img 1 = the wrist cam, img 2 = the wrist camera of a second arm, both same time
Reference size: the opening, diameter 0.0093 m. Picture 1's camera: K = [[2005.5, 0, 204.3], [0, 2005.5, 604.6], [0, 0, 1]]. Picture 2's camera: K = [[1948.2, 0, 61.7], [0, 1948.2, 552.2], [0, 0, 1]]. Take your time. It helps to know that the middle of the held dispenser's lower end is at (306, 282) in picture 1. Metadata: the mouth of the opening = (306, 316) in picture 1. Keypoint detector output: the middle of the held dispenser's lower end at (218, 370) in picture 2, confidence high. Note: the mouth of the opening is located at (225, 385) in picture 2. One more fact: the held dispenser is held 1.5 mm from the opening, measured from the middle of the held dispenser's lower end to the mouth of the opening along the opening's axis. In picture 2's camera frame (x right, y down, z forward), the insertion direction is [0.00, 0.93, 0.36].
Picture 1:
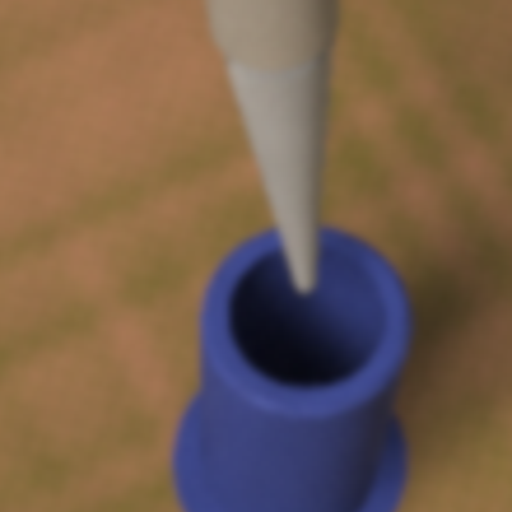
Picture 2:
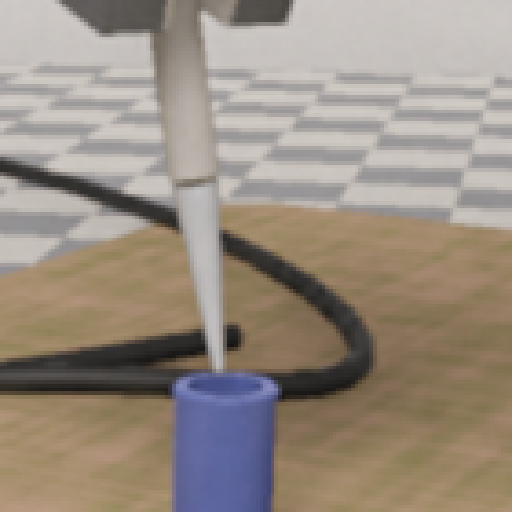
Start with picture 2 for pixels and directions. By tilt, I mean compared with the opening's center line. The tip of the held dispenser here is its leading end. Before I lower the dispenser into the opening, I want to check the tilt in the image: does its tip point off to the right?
Yes

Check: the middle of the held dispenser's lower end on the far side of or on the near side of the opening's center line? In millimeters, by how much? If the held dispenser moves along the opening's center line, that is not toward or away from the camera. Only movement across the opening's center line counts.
1 mm to the far side

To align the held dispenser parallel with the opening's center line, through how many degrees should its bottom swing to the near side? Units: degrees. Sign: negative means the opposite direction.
-1
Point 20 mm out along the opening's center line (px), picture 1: (326, 143)
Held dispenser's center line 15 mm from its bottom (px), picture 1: (287, 126)
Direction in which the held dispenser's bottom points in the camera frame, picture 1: [0.11, 0.38, 0.92]
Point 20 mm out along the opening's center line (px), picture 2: (230, 219)
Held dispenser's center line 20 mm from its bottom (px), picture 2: (197, 205)
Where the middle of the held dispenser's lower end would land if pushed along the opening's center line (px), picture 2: (218, 382)
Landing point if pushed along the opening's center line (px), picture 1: (304, 293)

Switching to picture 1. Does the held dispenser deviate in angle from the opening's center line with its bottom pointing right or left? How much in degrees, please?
7 deg right

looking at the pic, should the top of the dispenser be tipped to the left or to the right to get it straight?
right
